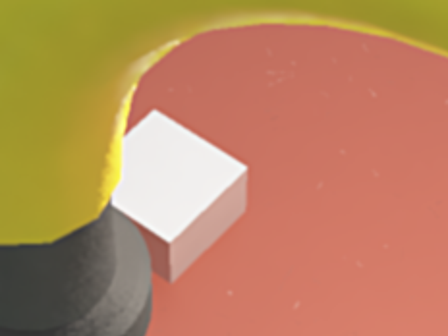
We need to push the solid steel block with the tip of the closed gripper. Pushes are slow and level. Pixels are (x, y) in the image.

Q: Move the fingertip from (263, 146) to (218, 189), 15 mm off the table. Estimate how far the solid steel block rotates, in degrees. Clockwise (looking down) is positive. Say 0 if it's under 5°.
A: 13
